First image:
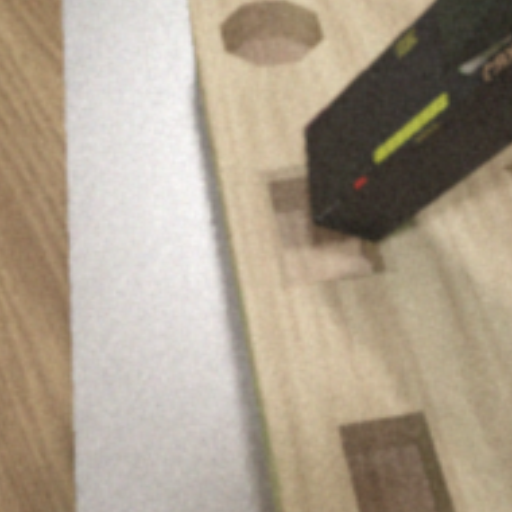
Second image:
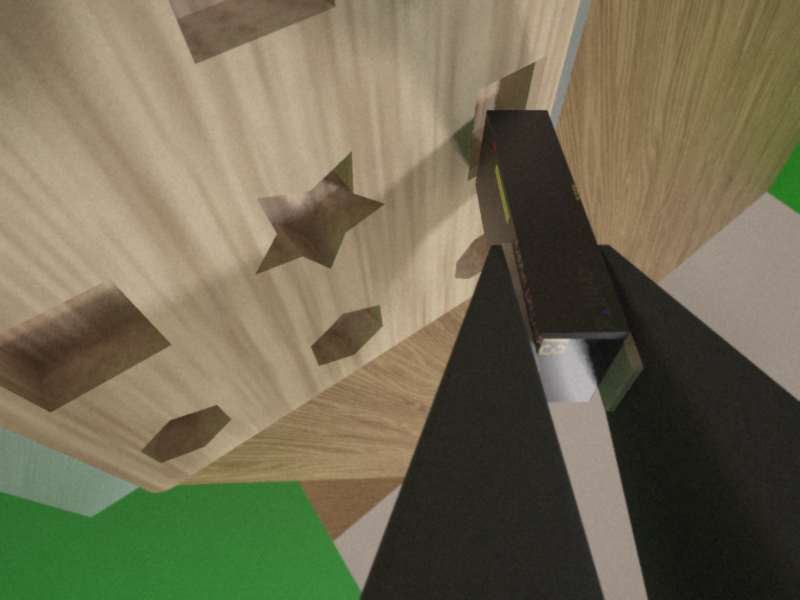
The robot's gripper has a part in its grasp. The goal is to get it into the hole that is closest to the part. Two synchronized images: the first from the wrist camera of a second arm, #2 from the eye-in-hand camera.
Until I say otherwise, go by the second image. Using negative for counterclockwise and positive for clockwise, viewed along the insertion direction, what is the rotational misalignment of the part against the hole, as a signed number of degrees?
+6°
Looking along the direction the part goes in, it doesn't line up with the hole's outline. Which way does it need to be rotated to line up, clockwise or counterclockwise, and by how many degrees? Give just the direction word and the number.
counterclockwise 6
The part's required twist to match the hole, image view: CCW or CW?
CCW
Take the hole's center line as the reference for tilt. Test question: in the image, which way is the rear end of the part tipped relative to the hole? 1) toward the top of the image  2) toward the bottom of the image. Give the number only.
2
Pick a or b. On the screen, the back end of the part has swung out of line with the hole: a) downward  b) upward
a
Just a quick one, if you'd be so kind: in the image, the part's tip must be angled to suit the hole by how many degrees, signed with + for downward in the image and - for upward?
+18°
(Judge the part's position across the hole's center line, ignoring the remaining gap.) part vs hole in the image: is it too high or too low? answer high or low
low
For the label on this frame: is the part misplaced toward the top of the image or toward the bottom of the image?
Bottom
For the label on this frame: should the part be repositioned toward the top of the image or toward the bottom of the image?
Top
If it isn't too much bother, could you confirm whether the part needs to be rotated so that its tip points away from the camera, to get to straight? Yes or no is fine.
No
